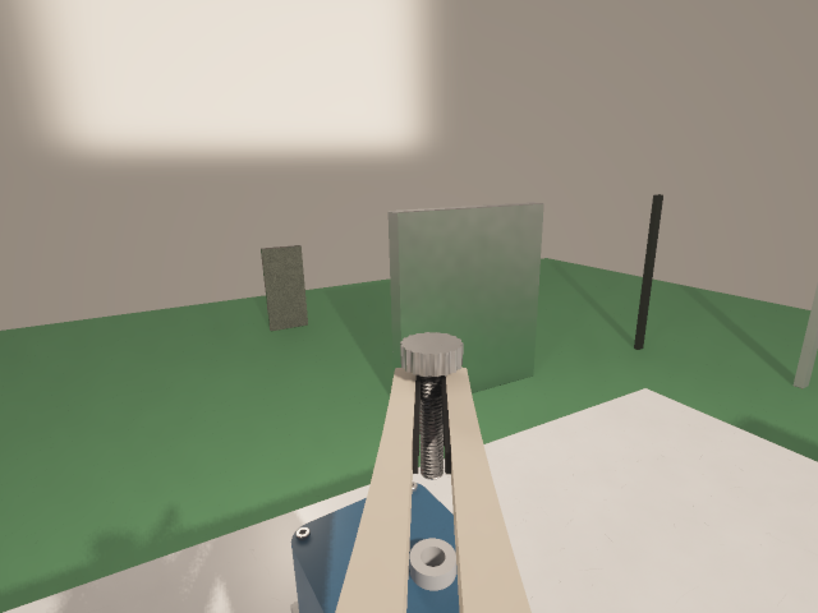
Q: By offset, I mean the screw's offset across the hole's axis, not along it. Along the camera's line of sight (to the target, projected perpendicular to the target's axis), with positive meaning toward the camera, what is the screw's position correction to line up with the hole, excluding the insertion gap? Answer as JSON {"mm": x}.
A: {"mm": 3.2}
